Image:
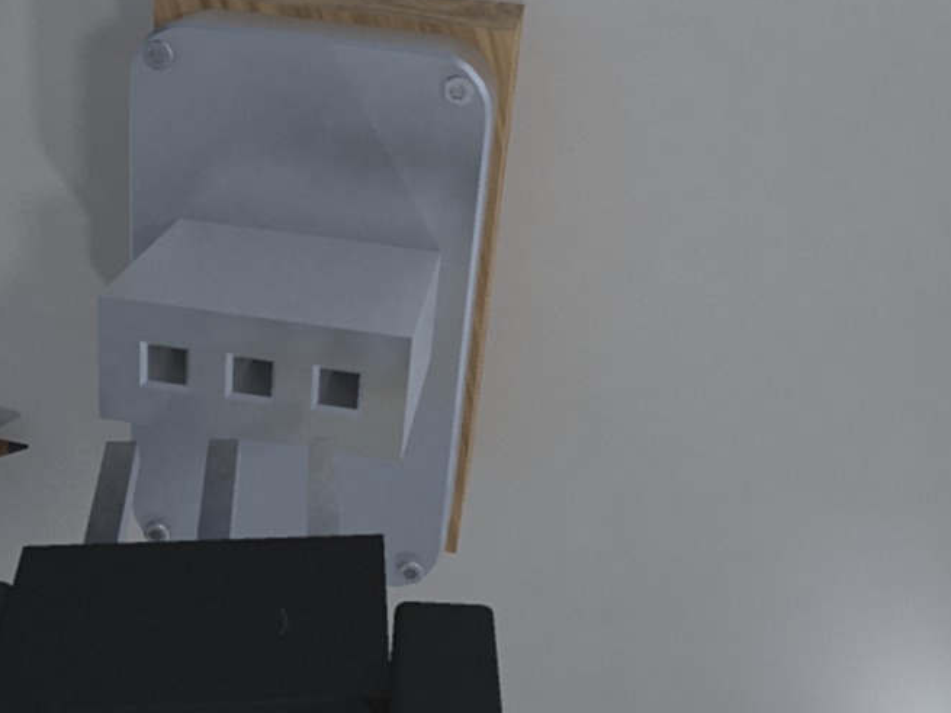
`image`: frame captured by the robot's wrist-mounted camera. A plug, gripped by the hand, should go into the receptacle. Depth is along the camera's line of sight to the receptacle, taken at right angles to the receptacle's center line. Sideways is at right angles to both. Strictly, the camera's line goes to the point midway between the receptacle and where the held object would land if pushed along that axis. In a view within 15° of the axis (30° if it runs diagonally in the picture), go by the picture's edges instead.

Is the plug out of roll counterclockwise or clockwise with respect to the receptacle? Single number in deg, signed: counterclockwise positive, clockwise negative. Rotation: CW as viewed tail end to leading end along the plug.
1

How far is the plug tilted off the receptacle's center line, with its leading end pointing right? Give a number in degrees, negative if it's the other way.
-19

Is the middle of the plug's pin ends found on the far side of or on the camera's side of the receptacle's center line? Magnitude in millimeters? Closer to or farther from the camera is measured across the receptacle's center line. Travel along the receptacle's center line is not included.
far side, 0.5 mm

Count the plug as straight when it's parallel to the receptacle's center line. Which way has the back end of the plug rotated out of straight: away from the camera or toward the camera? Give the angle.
Away from the camera, 10°

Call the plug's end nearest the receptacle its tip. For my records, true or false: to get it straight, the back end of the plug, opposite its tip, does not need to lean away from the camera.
True

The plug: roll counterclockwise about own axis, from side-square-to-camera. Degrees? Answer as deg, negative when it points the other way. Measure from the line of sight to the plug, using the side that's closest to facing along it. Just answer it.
7

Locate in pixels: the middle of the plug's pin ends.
(224, 448)

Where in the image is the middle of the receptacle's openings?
(250, 379)

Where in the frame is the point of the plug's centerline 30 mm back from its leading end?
(199, 686)

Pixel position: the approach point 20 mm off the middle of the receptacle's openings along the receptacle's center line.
(200, 461)

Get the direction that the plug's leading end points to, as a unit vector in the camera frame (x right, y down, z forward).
[-0.10, -0.58, 0.81]

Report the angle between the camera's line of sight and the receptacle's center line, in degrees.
33°

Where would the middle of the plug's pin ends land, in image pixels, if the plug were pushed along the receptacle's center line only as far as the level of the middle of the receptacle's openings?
(260, 388)

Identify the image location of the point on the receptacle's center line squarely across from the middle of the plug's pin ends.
(214, 438)

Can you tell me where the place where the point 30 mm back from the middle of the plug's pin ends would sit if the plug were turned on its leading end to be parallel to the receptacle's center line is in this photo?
(123, 621)

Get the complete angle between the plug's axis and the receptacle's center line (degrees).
21°
